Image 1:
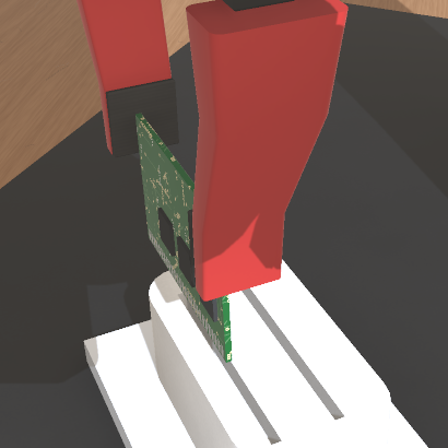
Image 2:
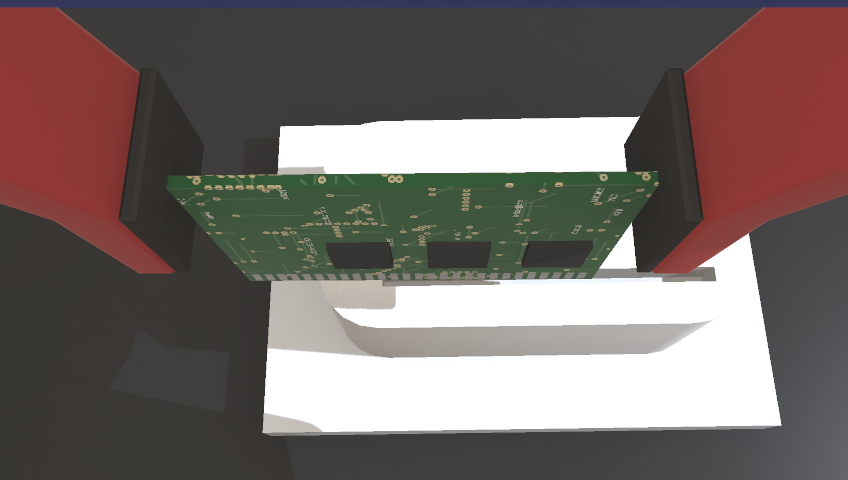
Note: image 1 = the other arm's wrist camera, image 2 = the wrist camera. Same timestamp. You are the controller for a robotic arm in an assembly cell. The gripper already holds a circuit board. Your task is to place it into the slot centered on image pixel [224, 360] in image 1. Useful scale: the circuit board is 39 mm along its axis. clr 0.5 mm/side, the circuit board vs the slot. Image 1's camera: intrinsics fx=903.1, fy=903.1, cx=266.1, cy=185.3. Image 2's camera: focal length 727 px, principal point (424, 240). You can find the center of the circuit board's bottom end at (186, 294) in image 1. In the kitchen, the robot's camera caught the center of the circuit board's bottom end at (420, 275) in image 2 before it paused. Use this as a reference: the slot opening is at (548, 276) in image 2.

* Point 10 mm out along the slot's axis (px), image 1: (222, 329)
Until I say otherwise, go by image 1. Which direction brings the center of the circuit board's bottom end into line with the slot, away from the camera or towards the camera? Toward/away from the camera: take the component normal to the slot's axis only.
Towards
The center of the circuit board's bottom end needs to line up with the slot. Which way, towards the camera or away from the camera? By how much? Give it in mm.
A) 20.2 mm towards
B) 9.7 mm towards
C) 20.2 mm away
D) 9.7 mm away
A
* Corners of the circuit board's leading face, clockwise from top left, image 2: (256, 271), (585, 269), (586, 279), (255, 281)
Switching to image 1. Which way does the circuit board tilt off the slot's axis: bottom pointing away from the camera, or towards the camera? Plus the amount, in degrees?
Towards, 0.5°
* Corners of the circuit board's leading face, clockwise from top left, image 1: (149, 239), (155, 238), (231, 359), (224, 361)
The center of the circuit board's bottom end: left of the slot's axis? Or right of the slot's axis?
Left
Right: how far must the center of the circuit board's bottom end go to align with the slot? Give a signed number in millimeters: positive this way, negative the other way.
8.3
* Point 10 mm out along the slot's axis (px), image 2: (558, 258)
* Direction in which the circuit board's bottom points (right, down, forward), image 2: [0.02, 0.33, 0.95]
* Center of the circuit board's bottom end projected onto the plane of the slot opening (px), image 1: (187, 308)
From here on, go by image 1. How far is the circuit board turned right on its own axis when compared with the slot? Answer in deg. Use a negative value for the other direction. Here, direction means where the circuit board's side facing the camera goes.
-0.8
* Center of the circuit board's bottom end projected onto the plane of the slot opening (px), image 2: (420, 283)
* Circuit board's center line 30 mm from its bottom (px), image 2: (413, 208)
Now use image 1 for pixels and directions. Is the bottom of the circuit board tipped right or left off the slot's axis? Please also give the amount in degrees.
Right, 0.4°
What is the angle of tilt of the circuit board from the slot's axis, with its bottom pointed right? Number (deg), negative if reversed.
0.4
